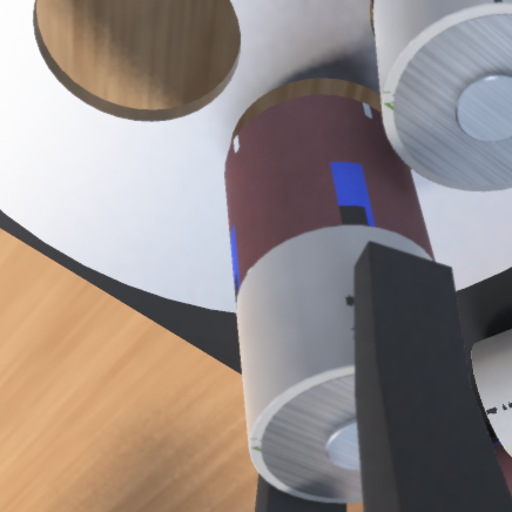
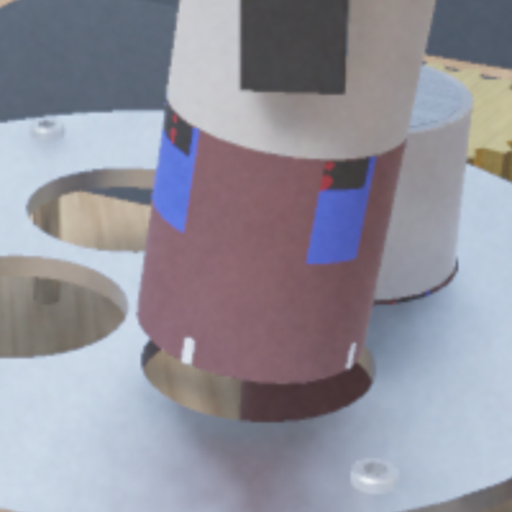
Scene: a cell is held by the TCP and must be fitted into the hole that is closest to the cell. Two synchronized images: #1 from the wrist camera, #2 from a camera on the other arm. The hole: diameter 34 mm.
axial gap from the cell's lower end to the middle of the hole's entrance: 5.2 mm
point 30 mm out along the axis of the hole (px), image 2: x=269, y=170
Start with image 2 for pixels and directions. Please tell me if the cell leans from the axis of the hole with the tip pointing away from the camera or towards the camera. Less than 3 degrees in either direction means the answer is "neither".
neither
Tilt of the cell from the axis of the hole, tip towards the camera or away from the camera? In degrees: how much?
towards, 1 degree
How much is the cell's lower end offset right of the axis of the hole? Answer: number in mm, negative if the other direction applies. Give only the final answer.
-1.5
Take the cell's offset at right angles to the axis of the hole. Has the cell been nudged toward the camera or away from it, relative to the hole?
Away from it
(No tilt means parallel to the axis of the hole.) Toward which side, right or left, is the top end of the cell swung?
right
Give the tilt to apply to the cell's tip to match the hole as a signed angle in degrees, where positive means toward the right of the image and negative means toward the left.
+6°
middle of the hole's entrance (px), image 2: x=258, y=362
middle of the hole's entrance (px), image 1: x=322, y=157
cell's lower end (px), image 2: x=250, y=327
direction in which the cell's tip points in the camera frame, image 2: [-0.14, 0.86, 0.49]
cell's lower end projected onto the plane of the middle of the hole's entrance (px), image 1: x=315, y=152
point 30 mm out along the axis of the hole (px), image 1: x=324, y=267
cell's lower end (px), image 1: x=316, y=169
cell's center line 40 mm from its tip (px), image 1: x=345, y=332
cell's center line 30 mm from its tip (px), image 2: x=283, y=133
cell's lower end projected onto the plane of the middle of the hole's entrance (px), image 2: x=248, y=359
